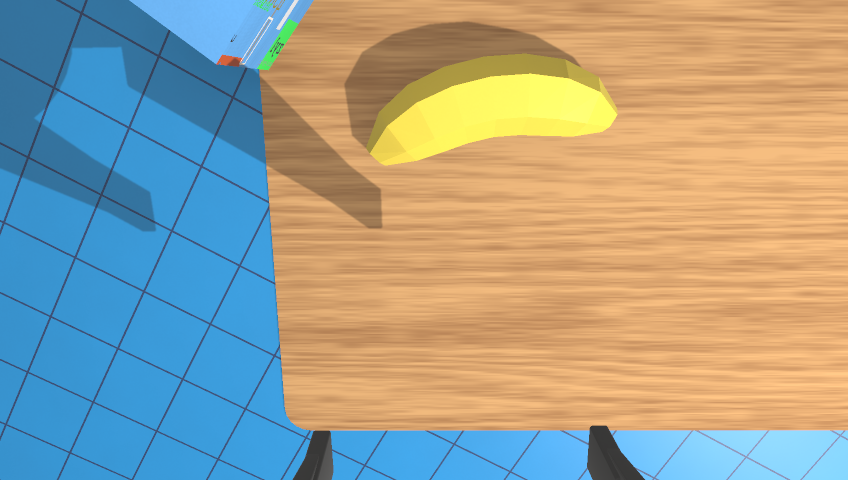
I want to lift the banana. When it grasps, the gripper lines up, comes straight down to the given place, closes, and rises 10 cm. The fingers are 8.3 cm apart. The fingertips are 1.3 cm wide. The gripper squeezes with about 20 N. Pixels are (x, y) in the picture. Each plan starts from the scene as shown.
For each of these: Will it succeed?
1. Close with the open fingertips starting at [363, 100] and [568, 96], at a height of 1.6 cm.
No.
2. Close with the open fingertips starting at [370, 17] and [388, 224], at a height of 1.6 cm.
No.
